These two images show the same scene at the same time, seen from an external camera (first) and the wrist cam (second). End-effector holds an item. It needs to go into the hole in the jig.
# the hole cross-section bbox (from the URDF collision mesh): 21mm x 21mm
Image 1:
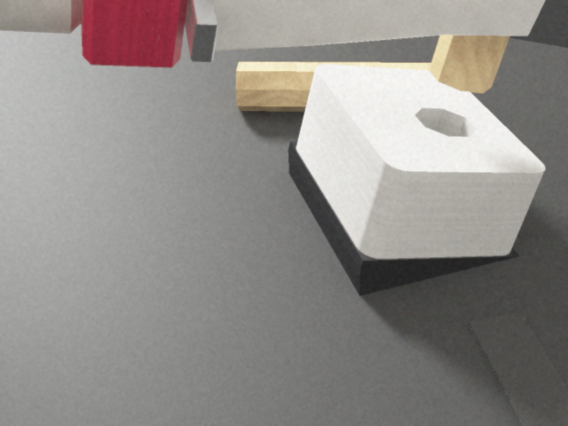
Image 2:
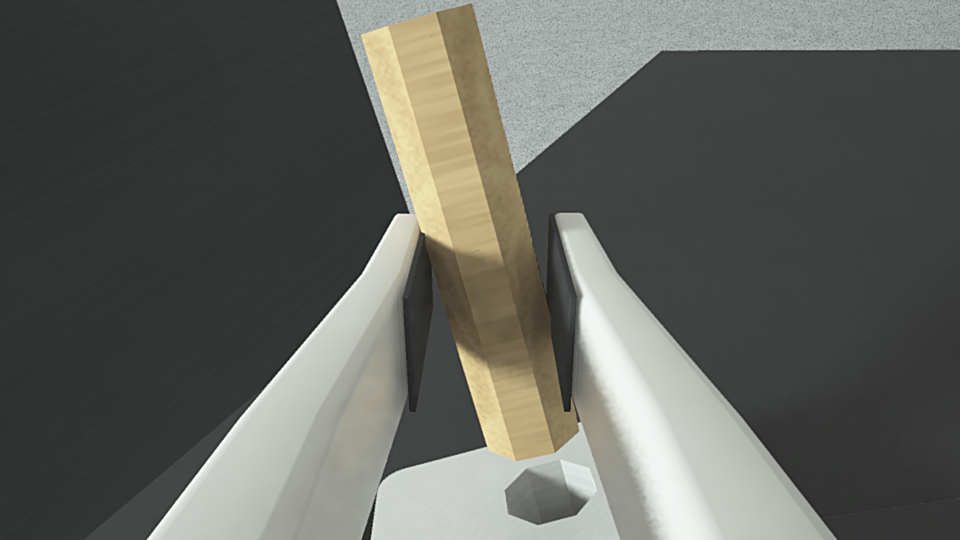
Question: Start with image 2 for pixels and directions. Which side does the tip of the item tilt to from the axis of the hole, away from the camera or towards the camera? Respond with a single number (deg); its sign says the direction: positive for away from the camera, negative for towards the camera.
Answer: 0
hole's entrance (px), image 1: [445, 122]
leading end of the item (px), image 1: [460, 78]
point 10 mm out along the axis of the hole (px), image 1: [454, 96]
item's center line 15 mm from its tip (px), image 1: [474, 38]
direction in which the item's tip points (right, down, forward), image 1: [-0.20, 0.83, 0.53]
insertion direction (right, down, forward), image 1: [-0.20, 0.83, 0.53]
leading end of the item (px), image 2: [532, 430]
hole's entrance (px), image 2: [549, 490]
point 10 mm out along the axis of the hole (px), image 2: [539, 455]
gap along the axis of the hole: 17 mm
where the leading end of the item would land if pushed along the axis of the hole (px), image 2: [549, 490]
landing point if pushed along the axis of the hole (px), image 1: [445, 122]
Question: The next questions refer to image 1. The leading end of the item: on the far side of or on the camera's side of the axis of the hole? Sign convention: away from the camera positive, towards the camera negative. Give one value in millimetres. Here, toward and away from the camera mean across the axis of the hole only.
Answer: 0
